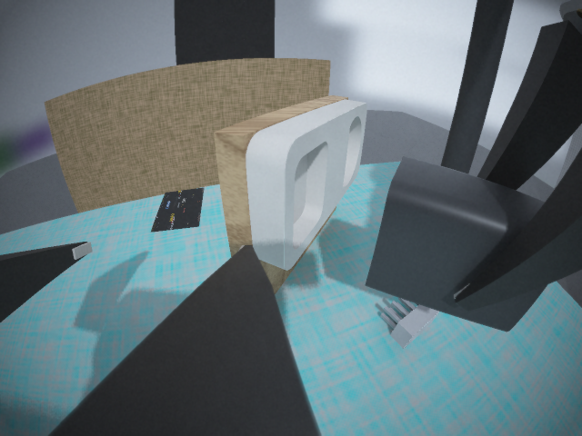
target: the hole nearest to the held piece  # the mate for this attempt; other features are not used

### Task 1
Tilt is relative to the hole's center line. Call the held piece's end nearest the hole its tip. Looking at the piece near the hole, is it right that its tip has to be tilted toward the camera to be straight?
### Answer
Yes
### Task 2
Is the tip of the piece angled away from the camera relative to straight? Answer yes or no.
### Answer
yes
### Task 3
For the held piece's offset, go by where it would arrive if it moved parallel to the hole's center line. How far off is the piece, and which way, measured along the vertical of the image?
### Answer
2.0 mm toward the bottom
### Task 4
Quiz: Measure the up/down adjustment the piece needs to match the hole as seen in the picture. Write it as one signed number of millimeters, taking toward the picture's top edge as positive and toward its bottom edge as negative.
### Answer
+2.0 mm
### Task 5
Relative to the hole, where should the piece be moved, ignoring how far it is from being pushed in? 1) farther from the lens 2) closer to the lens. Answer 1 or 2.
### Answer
1
